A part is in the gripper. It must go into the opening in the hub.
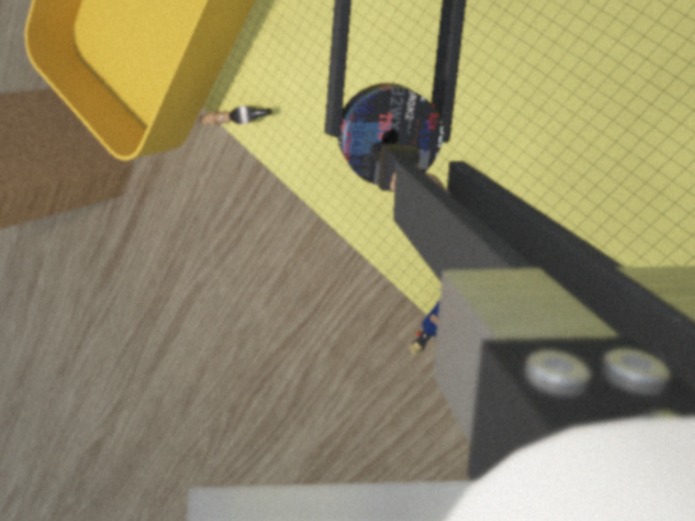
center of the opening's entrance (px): (390, 138)
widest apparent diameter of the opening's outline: 18 px
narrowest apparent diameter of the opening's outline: 16 px
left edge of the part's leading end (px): (370, 150)
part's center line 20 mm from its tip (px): (393, 164)
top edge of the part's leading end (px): (379, 141)
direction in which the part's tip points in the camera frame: [-0.01, -0.29, 0.96]
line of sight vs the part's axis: 19°
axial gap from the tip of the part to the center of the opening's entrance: 17 mm
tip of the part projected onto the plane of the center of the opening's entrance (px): (369, 138)
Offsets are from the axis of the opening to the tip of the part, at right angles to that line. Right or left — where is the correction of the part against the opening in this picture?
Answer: Right
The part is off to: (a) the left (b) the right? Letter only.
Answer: a
